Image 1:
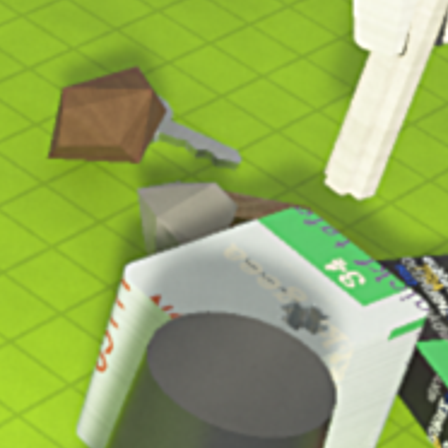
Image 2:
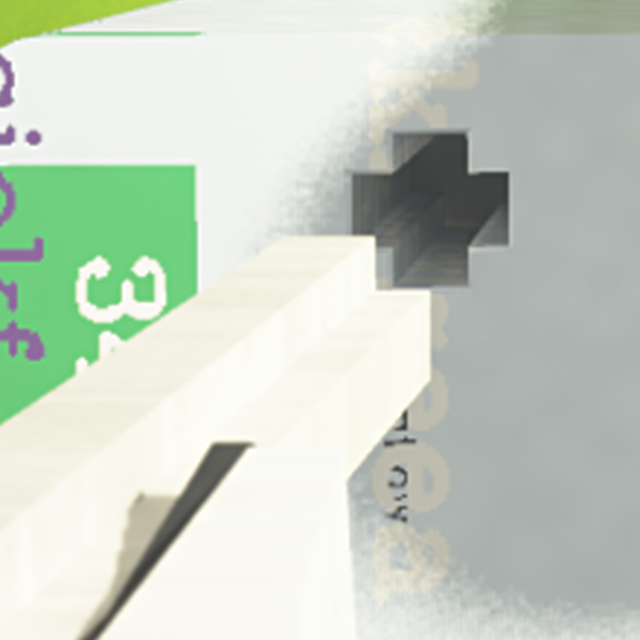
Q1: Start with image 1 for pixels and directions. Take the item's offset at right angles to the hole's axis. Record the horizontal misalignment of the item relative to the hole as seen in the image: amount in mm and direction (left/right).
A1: 0.6 mm left

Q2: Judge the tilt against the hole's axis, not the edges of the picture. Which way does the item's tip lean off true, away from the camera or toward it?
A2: Toward

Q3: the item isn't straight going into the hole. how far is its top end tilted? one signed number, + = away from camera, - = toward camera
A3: +2°

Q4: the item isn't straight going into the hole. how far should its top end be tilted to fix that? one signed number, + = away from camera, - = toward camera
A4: -2°
